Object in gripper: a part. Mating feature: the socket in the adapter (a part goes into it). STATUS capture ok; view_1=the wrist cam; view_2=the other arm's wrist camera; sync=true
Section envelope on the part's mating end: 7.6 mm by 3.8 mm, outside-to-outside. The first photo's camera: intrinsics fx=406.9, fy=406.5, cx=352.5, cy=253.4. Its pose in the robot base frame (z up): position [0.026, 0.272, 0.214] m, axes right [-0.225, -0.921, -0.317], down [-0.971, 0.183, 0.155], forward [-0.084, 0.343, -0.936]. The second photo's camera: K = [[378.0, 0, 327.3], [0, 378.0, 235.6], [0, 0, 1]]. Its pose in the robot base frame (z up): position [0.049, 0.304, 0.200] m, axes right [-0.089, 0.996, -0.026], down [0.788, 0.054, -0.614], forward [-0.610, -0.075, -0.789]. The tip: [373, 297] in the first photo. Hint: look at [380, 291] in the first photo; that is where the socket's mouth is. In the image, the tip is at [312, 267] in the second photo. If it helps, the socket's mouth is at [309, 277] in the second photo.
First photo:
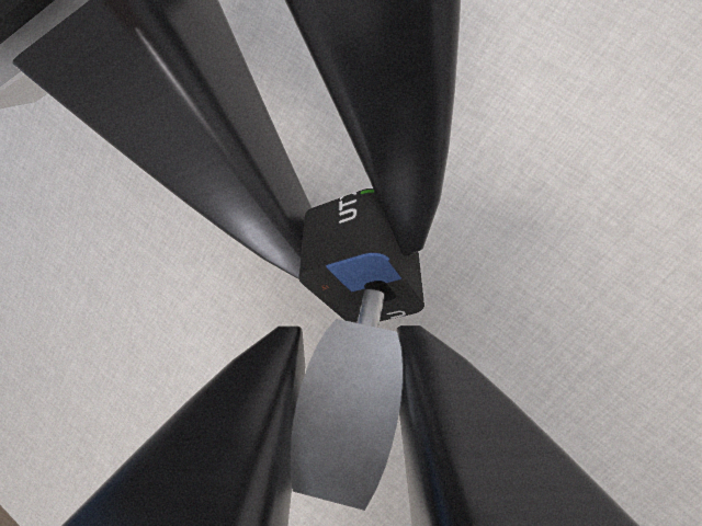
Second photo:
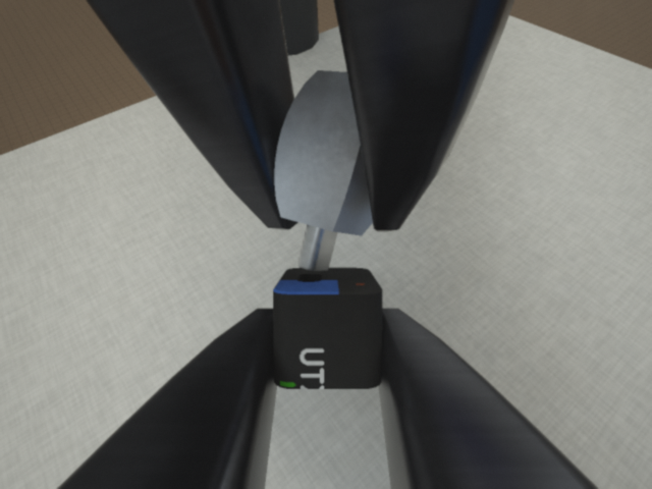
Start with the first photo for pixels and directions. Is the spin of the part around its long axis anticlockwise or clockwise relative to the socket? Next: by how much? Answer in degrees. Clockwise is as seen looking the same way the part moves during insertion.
Clockwise, 28°
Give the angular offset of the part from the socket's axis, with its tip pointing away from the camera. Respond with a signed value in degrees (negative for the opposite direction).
-6
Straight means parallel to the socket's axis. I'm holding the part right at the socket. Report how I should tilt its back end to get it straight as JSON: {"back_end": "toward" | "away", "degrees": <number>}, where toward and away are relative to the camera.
{"back_end": "toward", "degrees": 6}
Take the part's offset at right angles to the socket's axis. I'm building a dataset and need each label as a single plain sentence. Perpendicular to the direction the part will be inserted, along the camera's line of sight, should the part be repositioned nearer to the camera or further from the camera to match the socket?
It should be repositioned further from the camera.
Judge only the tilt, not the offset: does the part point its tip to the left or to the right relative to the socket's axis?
Right
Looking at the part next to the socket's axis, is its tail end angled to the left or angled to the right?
Left
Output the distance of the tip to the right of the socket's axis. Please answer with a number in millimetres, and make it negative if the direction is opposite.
-1.3
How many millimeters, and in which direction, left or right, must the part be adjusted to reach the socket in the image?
1.3 mm, right
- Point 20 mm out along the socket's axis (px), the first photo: [384, 393]
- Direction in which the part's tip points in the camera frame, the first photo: [0.22, -0.86, 0.47]
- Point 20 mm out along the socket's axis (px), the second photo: [309, 172]
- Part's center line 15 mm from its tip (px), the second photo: [332, 189]
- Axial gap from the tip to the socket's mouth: 2.2 mm
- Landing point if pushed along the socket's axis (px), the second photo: [312, 279]
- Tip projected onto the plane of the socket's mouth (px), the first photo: [373, 287]
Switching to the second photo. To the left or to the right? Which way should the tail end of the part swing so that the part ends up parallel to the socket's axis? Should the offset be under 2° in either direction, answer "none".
Left
